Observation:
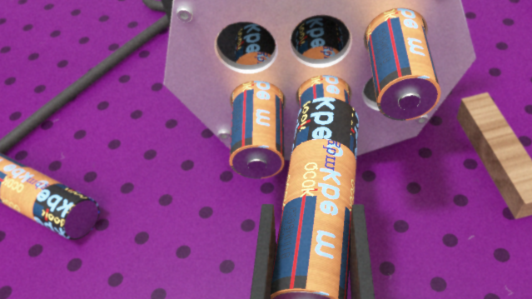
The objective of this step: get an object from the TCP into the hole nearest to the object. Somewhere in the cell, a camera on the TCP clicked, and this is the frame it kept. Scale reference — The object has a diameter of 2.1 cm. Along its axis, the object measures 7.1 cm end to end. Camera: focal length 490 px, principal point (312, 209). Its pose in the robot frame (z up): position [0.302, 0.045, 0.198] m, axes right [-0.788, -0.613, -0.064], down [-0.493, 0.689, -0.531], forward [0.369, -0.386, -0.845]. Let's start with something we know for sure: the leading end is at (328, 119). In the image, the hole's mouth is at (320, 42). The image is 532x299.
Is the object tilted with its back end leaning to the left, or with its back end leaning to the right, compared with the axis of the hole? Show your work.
Leading end at (328, 119)
50 mm back along its center line: (313, 243)
If it were straight, that would be at (339, 248)
The difference has a component of 24.9 px to the left
At about 3.47 px/mm, that's 24.9 / 3.47 = 7.2 mm
Its back end leans asin(7.2 / 50) = 8° that way, so its leading end points to the right
So: Left
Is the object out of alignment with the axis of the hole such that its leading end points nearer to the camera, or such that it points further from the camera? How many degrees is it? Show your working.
If it were straight, the object would be seen about 47° from end-on
It's seen about 44° from end-on
Its back end leans 47 - 44 = 3° nearer to the camera, so its leading end points further from the camera
So: Further, 3°
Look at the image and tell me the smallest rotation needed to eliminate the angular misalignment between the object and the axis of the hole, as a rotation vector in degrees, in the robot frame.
[-3, -2, 8]
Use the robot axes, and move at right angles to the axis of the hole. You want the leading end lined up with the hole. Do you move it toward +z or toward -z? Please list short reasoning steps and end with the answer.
Move to the right ≈ -0.4 mm, along [-0.76, -0.65, 0.02]
Move further from the camera ≈ -6.4 mm, along [-0.02, -0.01, -1.00]
z: -0.4 × 0.02 + -6.4 × -1.0 = 6.4 mm
So: +z
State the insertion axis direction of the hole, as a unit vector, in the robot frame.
[0.65, -0.76, 0.00]
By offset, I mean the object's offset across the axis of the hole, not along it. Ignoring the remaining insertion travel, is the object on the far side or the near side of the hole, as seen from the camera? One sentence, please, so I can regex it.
It is on the far side.
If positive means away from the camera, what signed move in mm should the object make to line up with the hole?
-6.4 mm
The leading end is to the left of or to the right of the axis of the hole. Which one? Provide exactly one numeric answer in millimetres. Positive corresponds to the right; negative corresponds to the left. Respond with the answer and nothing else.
0.4
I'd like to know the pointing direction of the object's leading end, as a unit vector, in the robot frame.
[0.53, -0.84, -0.06]
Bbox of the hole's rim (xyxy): [290, 16, 350, 65]
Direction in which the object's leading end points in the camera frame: [0.10, -0.81, 0.57]
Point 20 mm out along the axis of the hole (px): (323, 80)
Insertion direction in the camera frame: [-0.05, -0.84, 0.53]
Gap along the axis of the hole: 32.4 mm
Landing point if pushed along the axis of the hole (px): (322, 56)
